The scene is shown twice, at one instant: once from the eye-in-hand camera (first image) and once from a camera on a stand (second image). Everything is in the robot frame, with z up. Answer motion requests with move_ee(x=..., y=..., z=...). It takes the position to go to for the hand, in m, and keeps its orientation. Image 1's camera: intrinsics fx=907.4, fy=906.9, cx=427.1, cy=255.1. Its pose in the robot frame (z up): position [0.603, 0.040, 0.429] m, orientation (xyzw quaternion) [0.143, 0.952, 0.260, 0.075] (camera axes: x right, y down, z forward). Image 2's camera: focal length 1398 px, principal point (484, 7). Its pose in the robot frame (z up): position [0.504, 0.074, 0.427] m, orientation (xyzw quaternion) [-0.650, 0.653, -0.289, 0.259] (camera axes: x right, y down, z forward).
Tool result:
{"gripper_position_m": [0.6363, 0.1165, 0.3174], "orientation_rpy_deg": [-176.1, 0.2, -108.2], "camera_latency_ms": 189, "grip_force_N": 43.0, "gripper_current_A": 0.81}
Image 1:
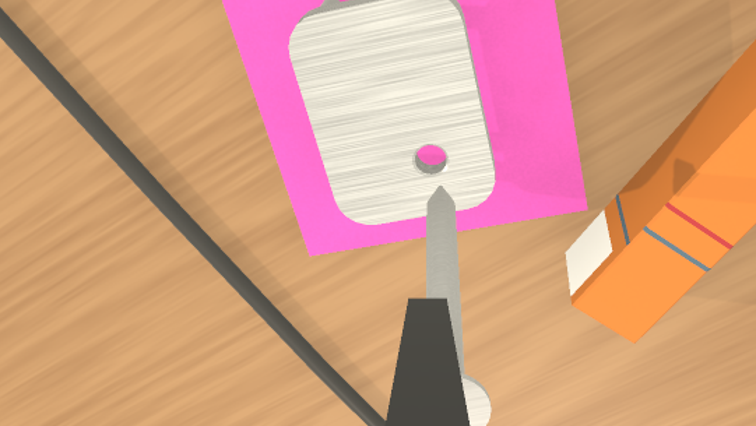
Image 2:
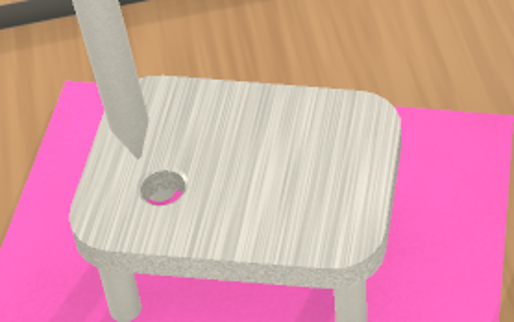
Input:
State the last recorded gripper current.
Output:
0.81 A
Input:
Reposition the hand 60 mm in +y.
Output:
move_ee(x=0.6363, y=0.1765, z=0.3174)
